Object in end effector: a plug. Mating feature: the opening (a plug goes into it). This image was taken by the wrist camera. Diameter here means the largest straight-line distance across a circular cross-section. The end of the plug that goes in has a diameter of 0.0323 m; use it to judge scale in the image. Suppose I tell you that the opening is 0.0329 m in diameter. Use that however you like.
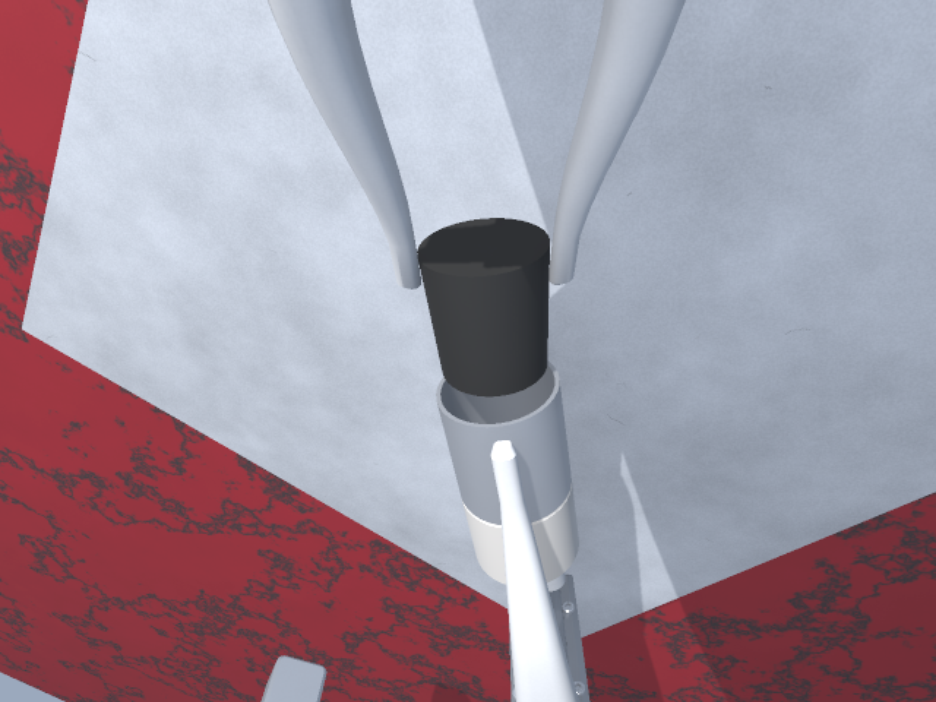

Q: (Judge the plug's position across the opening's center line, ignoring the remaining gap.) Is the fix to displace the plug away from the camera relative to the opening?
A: No

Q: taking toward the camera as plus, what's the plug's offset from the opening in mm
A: -6 mm

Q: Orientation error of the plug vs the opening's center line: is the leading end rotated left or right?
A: left

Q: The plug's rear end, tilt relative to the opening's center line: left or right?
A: right

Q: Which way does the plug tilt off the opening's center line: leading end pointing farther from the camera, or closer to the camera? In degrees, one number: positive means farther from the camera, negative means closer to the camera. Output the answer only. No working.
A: 1

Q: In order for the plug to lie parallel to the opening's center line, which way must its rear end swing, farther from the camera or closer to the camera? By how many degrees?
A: 1 degree farther
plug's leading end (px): [494, 363]
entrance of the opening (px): [497, 385]
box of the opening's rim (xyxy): [440, 352, 555, 424]
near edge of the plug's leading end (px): [500, 396]
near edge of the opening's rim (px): [503, 422]
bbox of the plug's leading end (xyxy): [442, 334, 547, 396]
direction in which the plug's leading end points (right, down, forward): [0.10, 0.82, 0.56]
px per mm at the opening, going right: 3.5
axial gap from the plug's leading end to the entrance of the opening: 4 mm
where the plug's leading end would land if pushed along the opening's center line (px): [496, 373]
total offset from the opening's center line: 6 mm
